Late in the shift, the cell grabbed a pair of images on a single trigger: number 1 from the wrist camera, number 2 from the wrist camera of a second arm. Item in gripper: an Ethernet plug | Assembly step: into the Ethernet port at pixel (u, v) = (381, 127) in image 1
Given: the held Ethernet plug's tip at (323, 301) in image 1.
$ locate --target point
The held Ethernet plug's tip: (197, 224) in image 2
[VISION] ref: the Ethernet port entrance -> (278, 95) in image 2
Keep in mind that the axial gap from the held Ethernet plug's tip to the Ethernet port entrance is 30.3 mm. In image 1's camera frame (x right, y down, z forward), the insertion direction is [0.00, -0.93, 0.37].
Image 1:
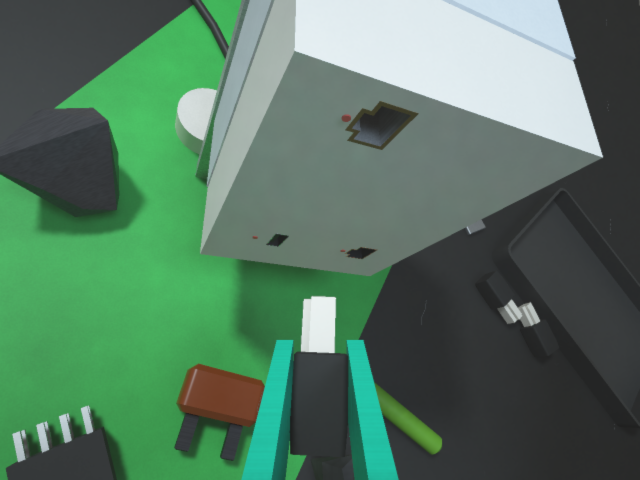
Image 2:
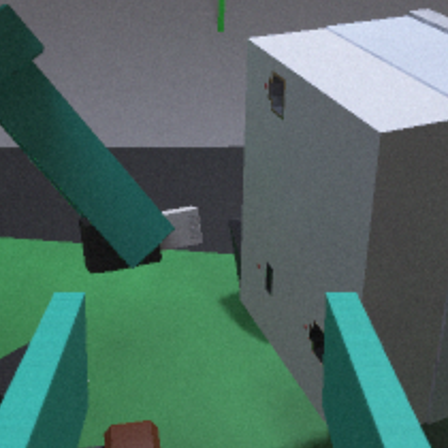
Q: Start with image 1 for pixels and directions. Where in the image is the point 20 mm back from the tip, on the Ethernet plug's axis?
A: (320, 375)
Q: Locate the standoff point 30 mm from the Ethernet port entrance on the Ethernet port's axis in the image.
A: (389, 255)
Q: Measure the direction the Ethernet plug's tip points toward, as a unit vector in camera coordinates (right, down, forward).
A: [0.04, -0.92, 0.38]
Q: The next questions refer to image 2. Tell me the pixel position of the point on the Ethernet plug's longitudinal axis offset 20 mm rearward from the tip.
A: (139, 235)
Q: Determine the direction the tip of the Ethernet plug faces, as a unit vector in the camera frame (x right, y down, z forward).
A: [0.94, -0.13, 0.30]
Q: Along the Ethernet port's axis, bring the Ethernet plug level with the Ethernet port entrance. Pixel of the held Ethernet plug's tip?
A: (278, 206)
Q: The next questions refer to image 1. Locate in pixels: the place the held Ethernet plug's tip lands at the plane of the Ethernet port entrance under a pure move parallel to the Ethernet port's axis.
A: (323, 205)
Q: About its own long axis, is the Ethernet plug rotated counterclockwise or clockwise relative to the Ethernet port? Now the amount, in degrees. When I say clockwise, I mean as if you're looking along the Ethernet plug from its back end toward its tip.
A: 24° counterclockwise
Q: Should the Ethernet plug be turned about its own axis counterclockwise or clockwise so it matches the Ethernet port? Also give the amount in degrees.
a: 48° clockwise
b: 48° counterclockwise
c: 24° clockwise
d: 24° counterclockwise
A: c
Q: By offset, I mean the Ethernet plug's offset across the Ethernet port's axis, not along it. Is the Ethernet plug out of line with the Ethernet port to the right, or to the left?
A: left
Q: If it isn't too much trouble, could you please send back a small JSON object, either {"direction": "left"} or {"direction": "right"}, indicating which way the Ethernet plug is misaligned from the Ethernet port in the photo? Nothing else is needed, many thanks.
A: {"direction": "left"}
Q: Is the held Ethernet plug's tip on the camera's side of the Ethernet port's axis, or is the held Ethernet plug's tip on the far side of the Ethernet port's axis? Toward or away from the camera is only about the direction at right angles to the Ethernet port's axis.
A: far side
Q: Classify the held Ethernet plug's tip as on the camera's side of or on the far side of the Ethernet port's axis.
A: far side
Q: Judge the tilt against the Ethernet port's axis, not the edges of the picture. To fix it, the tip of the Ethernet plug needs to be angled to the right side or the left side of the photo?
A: It needs to be angled to the left side.
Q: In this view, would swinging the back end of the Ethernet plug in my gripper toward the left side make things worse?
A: Yes
